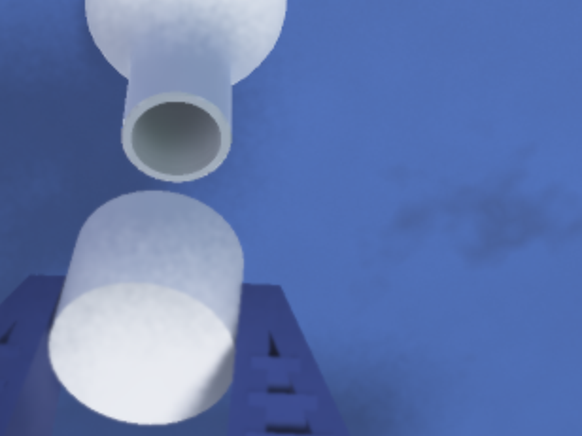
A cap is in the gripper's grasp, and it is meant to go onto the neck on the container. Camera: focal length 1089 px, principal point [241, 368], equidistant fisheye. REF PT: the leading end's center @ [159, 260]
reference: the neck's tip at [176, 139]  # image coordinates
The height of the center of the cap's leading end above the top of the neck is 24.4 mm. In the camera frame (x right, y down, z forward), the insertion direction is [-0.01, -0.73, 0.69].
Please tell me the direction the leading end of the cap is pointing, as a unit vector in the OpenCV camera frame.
[0.05, -0.67, 0.74]

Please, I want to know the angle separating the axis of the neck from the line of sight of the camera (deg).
35°

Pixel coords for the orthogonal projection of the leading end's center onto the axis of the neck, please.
[168, 268]

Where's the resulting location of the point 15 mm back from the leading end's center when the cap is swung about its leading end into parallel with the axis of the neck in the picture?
[152, 361]

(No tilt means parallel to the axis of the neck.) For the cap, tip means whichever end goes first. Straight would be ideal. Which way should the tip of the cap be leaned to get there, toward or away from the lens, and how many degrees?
Toward the lens, 4°

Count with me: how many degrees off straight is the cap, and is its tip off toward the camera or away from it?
4 degrees, away from the camera.

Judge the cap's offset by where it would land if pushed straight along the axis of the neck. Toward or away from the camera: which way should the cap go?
Away from the camera

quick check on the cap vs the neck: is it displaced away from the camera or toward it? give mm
toward the camera, 1.1 mm

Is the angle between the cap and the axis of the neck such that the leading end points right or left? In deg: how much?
right, 4°

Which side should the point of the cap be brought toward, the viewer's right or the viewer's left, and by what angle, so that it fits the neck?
The viewer's left, 4°

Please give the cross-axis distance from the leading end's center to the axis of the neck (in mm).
1.5 mm
